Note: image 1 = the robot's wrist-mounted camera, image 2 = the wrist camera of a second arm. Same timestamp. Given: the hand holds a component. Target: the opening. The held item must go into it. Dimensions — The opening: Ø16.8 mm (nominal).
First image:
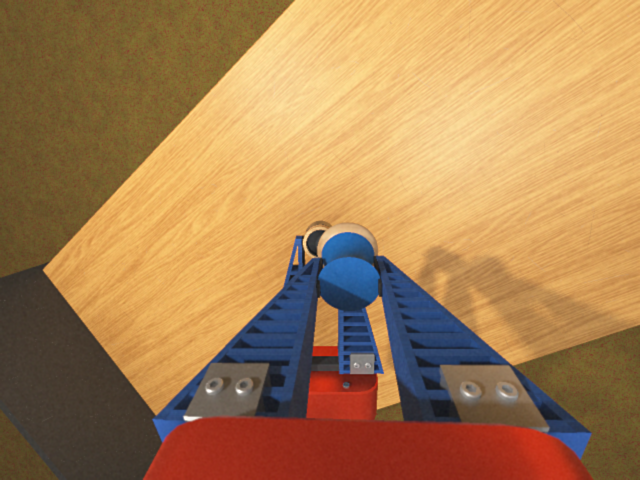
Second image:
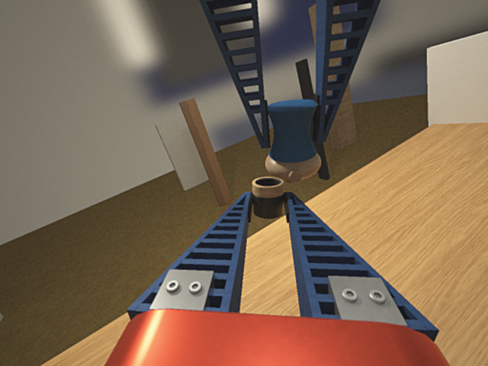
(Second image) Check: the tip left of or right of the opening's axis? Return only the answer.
right

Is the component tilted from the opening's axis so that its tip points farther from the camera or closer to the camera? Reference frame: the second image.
farther

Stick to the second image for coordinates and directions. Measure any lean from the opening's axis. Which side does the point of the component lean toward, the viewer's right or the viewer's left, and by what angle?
The viewer's right, 3°

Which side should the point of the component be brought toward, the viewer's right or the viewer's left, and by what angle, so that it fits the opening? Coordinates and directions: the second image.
The viewer's left, 3°
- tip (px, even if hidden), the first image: [347, 241]
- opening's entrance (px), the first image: [320, 243]
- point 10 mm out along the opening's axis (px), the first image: [320, 247]
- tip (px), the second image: [292, 179]
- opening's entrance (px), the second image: [267, 181]
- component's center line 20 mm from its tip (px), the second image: [292, 152]
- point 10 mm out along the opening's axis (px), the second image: [267, 167]
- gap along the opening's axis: 1 mm
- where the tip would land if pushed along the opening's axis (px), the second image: [292, 180]
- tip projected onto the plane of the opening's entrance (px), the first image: [347, 241]

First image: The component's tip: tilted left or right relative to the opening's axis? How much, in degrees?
3 degrees right

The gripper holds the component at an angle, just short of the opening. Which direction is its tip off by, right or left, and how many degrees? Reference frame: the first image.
Right, 3 degrees

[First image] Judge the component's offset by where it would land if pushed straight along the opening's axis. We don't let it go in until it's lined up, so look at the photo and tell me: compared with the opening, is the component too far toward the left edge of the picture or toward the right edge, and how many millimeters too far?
Toward the right edge, 17 mm

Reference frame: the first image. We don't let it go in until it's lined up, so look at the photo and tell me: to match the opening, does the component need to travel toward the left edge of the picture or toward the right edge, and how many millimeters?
Toward the left edge, 17 mm
